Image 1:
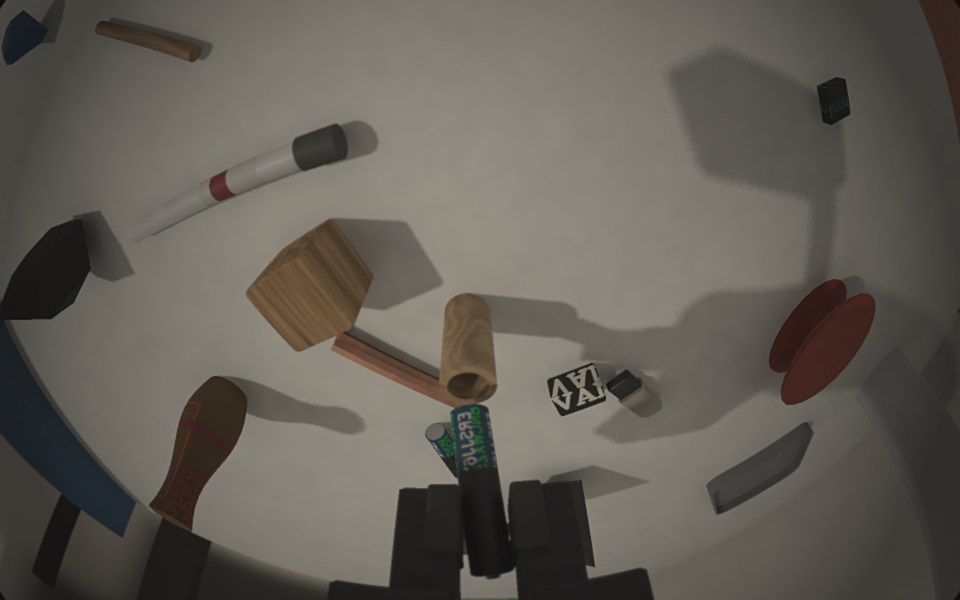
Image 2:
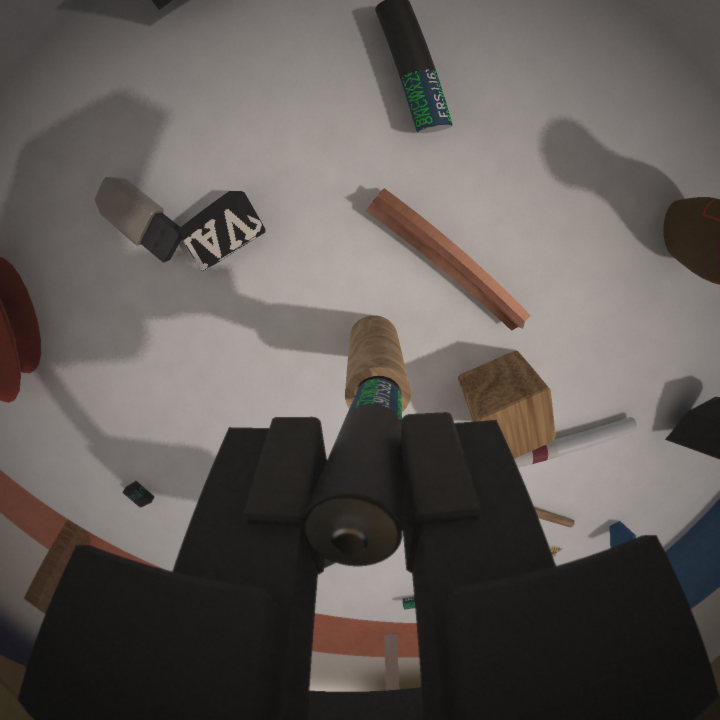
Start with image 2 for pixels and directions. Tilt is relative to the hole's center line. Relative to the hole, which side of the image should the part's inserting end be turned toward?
Left

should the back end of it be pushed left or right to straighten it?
right

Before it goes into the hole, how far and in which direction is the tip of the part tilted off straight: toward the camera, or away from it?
17° away from the camera

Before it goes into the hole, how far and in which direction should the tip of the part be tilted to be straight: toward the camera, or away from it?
17° toward the camera

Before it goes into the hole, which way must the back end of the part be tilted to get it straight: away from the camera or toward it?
The back end must be tilted 17° away from the camera.

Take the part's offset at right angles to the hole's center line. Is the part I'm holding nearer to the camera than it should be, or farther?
It's nearer than it should be.
